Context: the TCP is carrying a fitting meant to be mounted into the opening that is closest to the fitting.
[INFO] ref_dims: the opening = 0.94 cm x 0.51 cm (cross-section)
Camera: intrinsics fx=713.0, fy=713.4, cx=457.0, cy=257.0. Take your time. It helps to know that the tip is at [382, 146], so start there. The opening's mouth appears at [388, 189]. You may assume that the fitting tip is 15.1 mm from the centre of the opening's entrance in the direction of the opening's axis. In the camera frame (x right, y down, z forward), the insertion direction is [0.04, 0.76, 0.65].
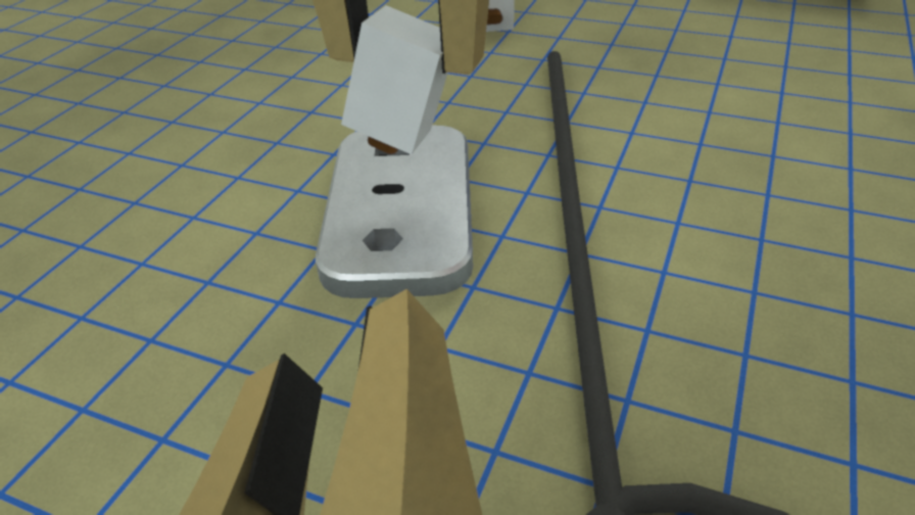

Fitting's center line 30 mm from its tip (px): [408, 44]
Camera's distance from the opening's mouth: 20.6 cm
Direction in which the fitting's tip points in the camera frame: [-0.27, 0.73, 0.62]
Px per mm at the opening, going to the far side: 2.0
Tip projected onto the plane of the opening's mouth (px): [388, 192]

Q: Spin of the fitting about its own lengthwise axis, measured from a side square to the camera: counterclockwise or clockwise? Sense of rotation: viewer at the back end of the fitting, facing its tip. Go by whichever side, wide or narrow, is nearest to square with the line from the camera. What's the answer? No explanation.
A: Clockwise

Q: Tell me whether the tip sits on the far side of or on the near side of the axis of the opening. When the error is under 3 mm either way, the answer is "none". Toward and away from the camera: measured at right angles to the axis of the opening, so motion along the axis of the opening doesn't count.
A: none

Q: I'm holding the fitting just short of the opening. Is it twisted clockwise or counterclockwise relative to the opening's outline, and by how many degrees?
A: Clockwise, 19 degrees.

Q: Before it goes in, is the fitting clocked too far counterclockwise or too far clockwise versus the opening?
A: clockwise

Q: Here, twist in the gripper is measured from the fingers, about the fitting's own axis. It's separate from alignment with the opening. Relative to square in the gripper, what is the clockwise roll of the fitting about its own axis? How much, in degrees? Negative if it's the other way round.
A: -1
